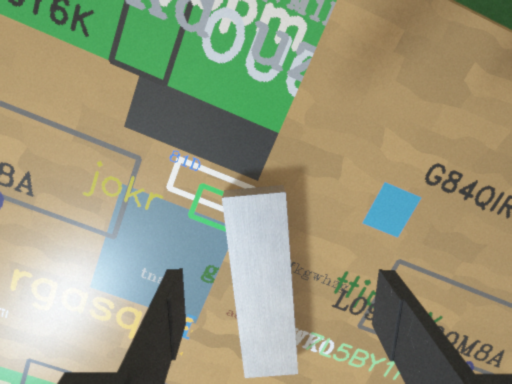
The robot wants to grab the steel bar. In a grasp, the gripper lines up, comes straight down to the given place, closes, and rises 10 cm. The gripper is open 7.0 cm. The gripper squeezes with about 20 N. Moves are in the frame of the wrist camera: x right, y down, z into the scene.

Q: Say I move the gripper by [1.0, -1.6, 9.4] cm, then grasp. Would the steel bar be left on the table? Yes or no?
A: Yes

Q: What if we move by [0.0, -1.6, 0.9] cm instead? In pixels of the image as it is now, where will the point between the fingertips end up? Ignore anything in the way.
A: [278, 248]

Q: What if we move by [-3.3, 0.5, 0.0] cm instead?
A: [190, 308]
